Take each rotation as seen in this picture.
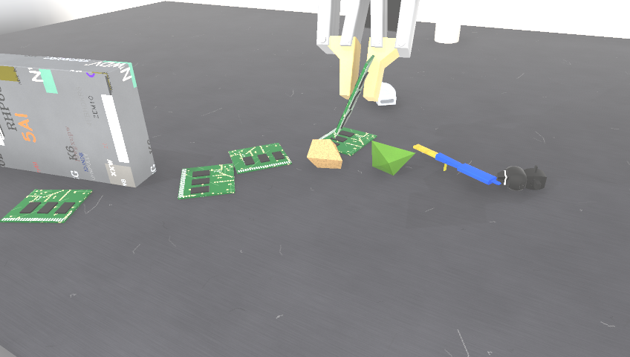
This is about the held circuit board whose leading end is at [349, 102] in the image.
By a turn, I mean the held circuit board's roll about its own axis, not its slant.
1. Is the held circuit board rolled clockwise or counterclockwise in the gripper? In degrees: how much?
22° clockwise
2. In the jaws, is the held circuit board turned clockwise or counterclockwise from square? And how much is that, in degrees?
22° clockwise
